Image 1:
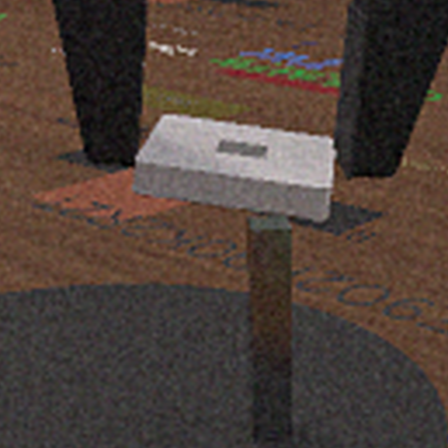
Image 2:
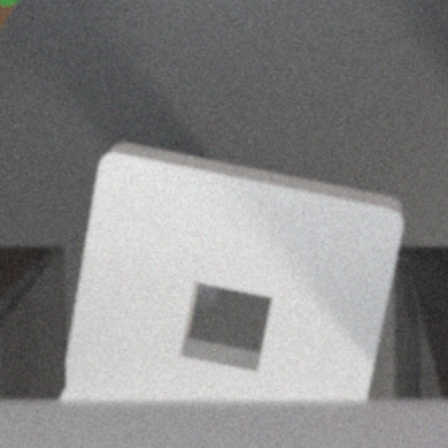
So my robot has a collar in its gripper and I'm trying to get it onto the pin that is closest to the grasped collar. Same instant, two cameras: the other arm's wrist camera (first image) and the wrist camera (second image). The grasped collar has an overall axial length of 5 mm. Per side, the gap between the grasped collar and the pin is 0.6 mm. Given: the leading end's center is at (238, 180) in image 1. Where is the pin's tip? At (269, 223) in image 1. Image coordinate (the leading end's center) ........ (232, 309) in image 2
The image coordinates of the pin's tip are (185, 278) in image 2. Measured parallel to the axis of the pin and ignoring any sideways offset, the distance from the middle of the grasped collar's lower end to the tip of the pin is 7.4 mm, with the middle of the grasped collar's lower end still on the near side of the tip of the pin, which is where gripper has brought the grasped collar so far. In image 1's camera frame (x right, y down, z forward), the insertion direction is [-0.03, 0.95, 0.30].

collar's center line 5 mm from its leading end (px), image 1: (242, 151)
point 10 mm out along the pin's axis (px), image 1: (268, 165)
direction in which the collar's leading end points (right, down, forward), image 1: [-0.16, 0.94, 0.30]
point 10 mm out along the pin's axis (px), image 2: (183, 310)
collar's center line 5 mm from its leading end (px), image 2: (226, 325)
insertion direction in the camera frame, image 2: [-0.09, -0.21, 0.97]
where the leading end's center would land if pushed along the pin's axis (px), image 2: (231, 286)
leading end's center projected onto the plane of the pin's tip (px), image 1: (239, 222)
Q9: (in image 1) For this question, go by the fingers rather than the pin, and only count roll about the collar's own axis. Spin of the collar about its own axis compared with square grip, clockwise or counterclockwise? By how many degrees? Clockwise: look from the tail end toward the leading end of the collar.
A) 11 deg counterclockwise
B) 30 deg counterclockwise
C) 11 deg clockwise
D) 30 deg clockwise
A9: C
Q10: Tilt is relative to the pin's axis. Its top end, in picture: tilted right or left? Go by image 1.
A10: right
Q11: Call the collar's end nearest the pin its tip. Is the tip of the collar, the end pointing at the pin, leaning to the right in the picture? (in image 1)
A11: No
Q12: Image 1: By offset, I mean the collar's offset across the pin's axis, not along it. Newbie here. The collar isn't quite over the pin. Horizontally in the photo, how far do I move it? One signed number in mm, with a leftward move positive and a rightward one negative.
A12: -5.0 mm
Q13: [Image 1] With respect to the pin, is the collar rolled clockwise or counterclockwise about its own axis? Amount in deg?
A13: 11 deg clockwise
